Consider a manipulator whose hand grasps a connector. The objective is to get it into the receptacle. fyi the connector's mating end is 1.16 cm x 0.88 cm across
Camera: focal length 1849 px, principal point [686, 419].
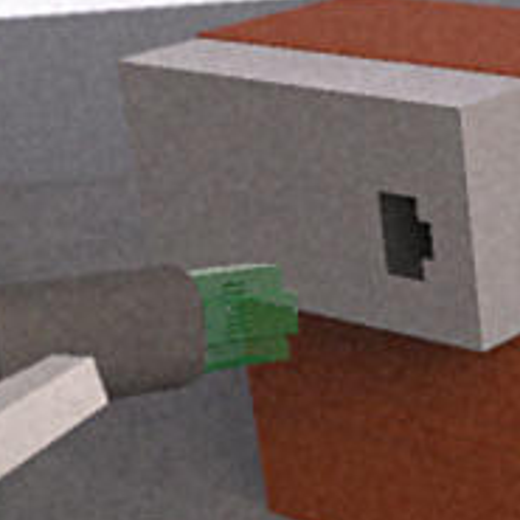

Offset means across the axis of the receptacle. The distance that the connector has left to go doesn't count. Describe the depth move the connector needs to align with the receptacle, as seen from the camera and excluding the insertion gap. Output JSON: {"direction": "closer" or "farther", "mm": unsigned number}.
{"direction": "farther", "mm": 5}
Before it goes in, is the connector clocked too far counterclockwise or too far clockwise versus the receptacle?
counterclockwise
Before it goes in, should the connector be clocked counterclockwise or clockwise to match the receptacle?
clockwise
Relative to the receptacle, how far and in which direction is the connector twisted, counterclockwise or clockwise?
It's twisted 8° counterclockwise.
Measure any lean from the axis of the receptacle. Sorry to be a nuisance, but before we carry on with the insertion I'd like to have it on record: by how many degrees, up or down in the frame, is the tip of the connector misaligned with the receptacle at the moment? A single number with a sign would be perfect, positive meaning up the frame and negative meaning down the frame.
-11°
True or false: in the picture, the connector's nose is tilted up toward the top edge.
False
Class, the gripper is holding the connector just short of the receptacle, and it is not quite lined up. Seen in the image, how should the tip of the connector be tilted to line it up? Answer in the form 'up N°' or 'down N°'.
up 11°
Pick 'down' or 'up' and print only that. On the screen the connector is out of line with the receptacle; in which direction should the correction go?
up
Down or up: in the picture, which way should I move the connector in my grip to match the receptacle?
up
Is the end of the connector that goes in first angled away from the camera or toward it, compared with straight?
away
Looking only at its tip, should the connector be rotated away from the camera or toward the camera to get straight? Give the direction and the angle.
Toward the camera, 5°
